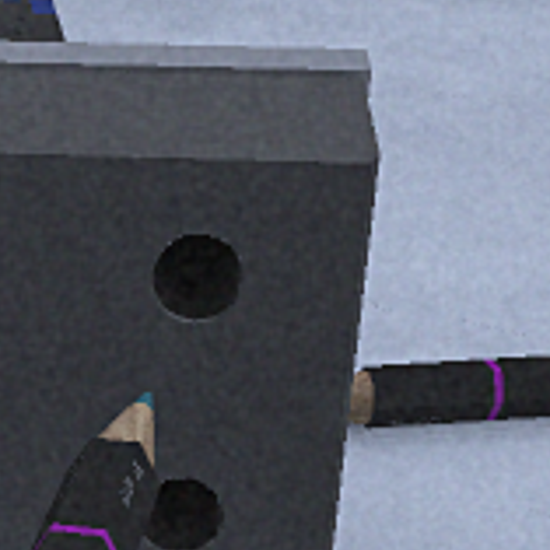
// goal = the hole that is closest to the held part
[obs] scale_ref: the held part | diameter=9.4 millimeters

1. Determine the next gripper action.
Swing the held part's tail end 8 deg to the right, pivoting on its leading end. Move the held part 4.9 mm to the right. Then slide it straight in.
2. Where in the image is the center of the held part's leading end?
(147, 396)
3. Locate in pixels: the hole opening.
(196, 278)
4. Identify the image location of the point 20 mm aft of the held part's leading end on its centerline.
(114, 476)
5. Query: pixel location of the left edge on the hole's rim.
(152, 277)
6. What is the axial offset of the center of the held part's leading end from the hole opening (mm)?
36.0
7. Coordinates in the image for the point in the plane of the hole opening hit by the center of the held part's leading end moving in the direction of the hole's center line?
(155, 276)
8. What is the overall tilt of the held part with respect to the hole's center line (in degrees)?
8
